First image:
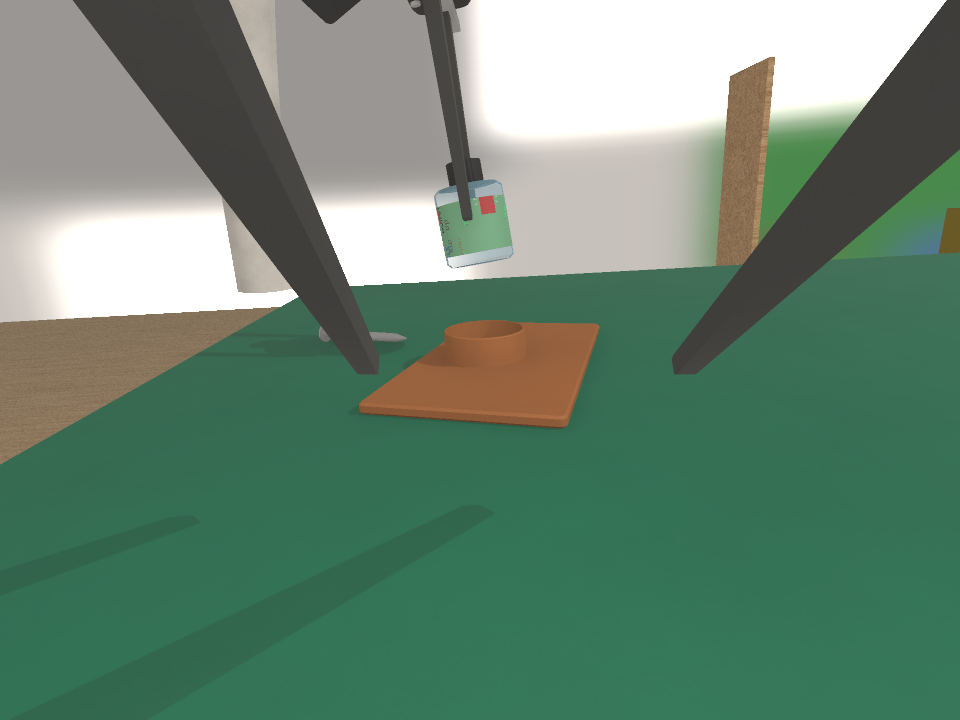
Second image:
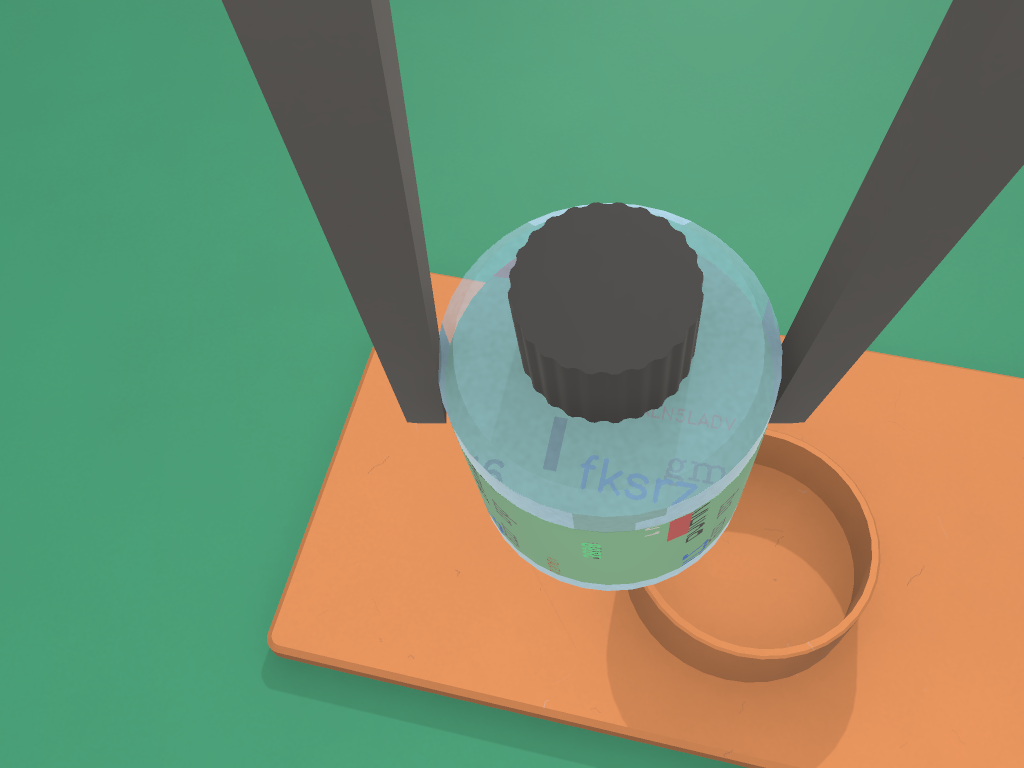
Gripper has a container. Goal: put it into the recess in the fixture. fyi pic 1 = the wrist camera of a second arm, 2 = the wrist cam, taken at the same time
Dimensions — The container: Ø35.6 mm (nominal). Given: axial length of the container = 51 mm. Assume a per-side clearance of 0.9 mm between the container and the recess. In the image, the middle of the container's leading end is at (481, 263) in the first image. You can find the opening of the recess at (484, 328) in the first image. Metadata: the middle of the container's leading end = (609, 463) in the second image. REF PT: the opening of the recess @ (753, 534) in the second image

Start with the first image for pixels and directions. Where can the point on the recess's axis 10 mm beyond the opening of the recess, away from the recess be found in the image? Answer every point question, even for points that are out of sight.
(483, 308)
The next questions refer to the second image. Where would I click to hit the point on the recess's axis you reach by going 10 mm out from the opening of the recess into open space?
(765, 509)
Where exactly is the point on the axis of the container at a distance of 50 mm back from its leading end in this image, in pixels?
(605, 290)
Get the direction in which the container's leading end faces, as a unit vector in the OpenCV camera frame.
[0.09, 0.39, 0.92]
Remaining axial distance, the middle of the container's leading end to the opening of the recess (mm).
29.5 mm
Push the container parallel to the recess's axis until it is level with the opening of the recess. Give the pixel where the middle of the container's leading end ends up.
(599, 545)
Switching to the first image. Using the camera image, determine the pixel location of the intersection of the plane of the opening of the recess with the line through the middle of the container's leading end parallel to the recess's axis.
(483, 318)
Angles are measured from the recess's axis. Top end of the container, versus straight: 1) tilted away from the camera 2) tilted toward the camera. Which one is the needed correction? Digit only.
2
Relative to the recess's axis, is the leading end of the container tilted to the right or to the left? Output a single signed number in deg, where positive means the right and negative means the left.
7.7
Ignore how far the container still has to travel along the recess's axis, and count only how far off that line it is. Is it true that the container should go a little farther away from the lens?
No
